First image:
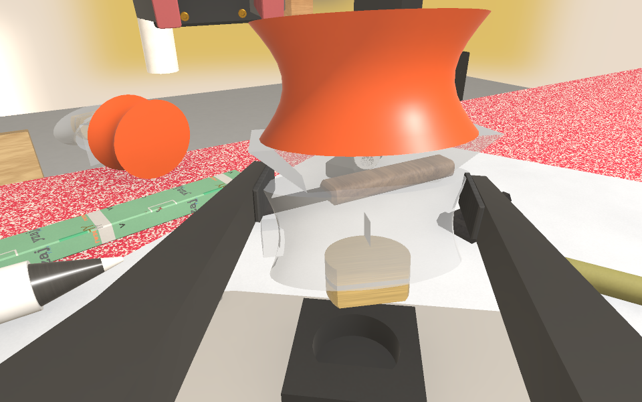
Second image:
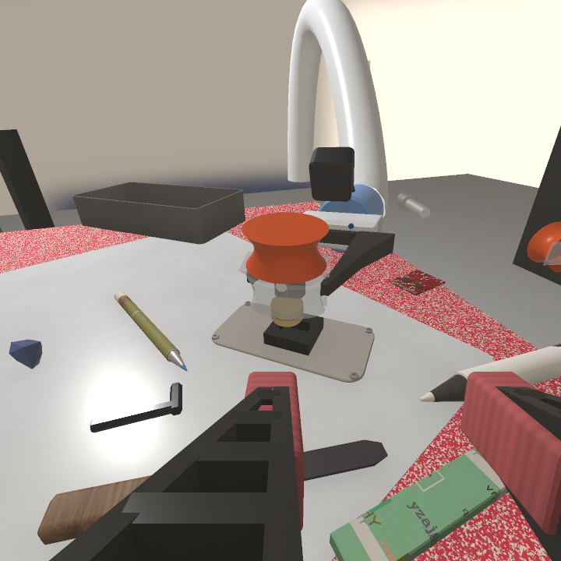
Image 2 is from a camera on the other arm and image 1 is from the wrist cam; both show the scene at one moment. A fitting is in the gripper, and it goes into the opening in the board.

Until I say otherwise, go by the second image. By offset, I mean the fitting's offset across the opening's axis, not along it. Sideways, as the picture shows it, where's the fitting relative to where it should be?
Too far left
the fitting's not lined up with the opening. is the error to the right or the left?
to the left
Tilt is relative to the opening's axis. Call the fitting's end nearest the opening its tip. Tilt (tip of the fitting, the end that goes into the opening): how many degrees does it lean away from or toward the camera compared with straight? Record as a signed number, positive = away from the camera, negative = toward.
7°
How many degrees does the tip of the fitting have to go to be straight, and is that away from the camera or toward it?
7°, toward the camera
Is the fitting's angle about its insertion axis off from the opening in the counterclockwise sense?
Yes.
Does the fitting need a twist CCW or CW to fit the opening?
It needs a 14° twist CW.
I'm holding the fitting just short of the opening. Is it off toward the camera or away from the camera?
It's off toward the camera.
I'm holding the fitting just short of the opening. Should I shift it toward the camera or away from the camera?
I should shift it away from the camera.
